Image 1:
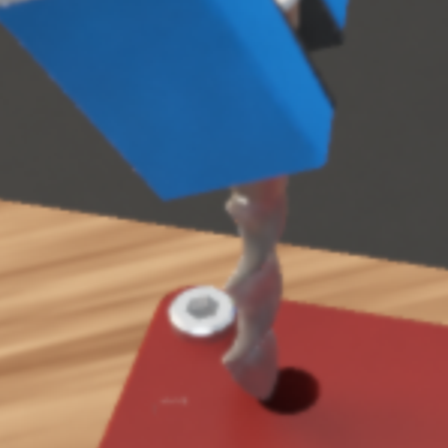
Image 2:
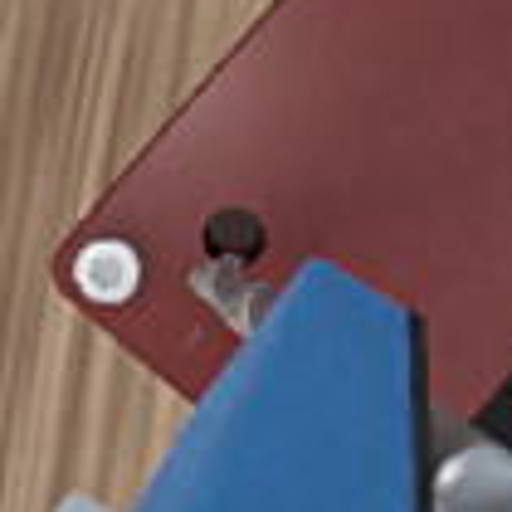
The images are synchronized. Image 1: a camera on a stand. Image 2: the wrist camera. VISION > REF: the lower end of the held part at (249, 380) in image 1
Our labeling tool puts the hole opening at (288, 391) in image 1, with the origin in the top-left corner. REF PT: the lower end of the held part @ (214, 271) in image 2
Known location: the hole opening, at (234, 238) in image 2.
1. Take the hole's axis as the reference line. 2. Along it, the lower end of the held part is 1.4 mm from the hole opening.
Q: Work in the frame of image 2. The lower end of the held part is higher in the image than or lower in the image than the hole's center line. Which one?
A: lower

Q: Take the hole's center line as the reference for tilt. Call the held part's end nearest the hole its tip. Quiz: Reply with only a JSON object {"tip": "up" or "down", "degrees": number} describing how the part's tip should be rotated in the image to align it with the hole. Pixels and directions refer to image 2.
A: {"tip": "down", "degrees": 3}

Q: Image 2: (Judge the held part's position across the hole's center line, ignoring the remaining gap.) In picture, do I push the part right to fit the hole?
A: Yes

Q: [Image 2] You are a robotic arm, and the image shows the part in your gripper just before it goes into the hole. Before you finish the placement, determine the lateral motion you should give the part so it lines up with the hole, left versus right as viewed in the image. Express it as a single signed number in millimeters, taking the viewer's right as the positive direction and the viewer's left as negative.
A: +2.0 mm

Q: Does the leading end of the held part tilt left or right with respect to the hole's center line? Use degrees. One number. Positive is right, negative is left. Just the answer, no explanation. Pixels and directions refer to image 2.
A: -13
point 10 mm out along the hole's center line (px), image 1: (285, 321)
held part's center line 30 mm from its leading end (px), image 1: (256, 216)
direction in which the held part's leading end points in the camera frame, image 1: [-0.12, 0.61, 0.78]
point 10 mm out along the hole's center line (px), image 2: (233, 250)
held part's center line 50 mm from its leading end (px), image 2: (382, 415)
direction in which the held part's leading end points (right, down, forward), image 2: [-0.37, -0.01, 0.93]
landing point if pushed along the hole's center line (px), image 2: (214, 269)
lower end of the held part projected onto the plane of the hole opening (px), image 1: (250, 389)

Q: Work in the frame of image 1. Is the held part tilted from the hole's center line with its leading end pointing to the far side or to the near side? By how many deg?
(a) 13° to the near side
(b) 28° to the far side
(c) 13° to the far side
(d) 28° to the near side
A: c
